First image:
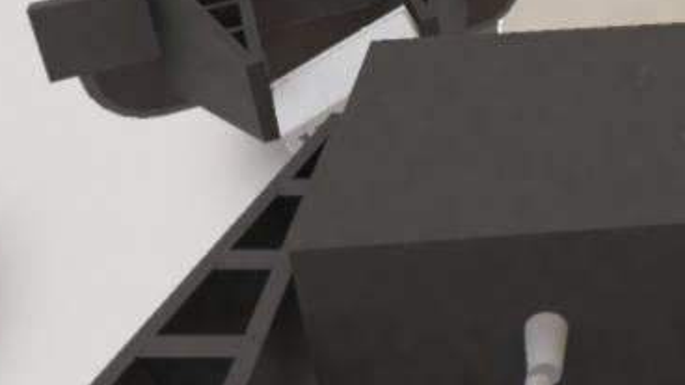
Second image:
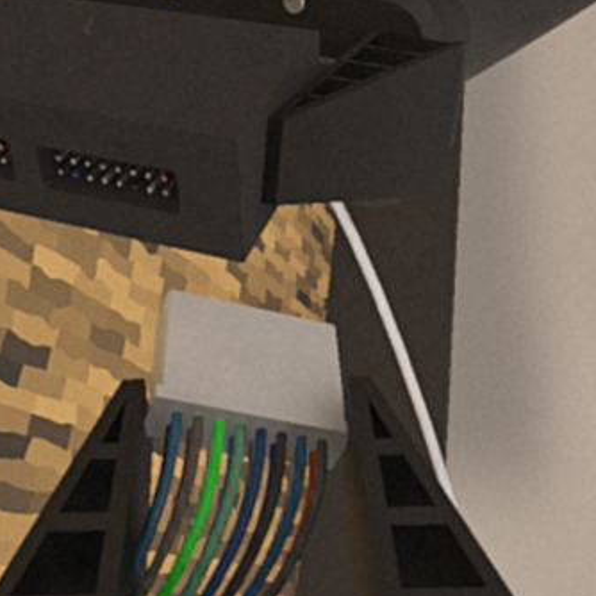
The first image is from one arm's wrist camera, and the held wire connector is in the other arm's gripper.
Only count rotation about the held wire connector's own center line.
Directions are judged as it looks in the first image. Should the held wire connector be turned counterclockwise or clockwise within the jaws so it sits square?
clockwise
